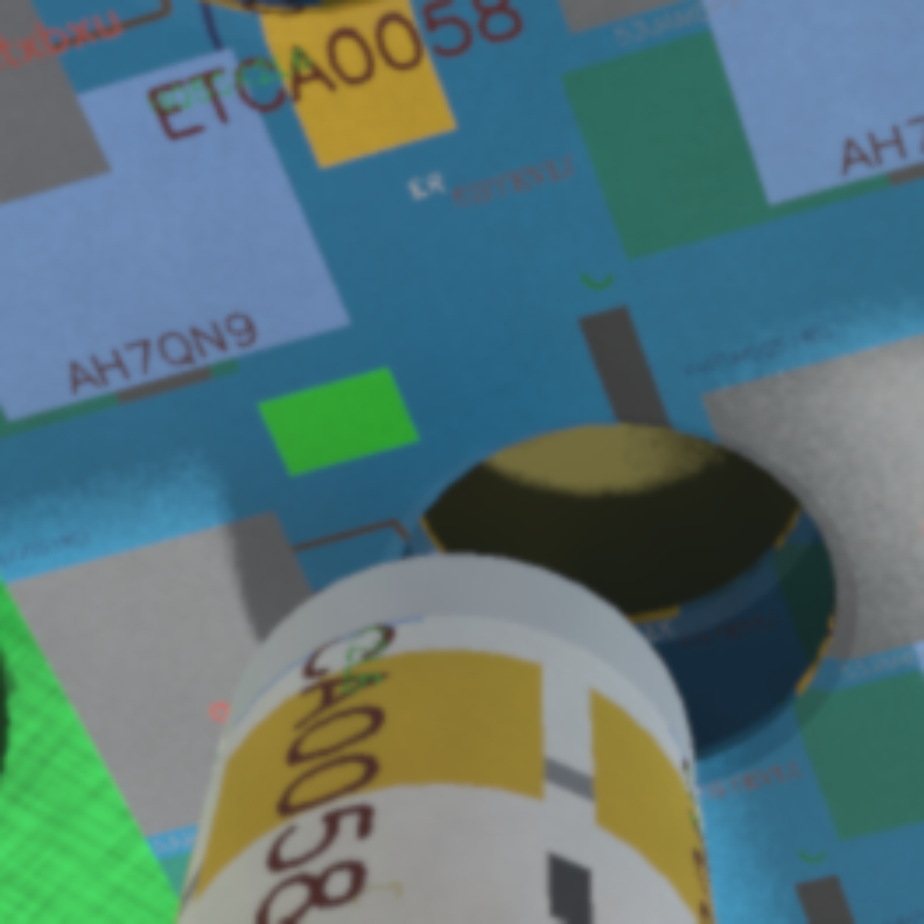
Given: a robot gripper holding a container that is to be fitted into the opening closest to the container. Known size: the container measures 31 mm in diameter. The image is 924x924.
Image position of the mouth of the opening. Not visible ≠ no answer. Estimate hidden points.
(615, 617)
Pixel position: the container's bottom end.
(457, 752)
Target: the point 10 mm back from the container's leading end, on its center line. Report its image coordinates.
(452, 839)
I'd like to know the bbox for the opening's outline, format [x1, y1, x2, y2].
[392, 434, 836, 785]
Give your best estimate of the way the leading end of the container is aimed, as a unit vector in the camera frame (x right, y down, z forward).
[0.00, -0.26, 0.96]
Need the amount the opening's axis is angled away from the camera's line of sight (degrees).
40
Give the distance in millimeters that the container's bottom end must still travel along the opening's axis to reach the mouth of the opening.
14 mm
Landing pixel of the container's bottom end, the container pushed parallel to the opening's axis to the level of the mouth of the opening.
(464, 612)
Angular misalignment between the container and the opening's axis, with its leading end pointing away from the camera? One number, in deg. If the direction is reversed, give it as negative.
12
